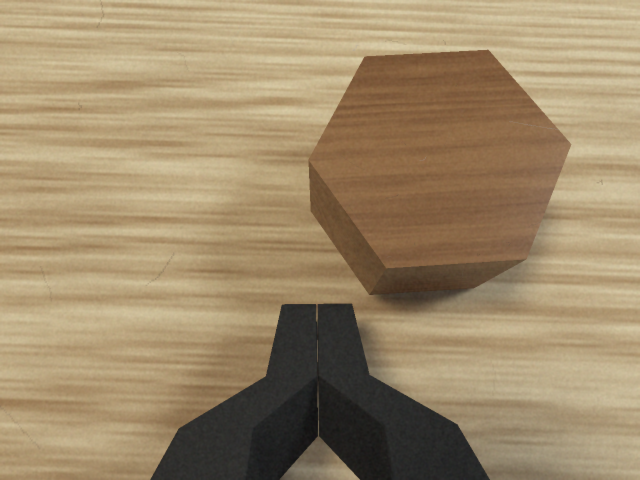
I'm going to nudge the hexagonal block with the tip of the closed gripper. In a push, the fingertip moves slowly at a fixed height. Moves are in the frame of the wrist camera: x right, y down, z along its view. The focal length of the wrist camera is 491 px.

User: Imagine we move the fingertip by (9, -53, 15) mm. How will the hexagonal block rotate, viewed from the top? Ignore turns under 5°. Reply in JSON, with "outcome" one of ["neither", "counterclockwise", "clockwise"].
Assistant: {"outcome": "clockwise"}

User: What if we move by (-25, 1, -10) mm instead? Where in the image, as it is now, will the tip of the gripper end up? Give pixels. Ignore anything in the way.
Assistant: (212, 346)

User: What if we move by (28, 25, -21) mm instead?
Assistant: (445, 469)

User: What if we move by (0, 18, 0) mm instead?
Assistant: (317, 404)
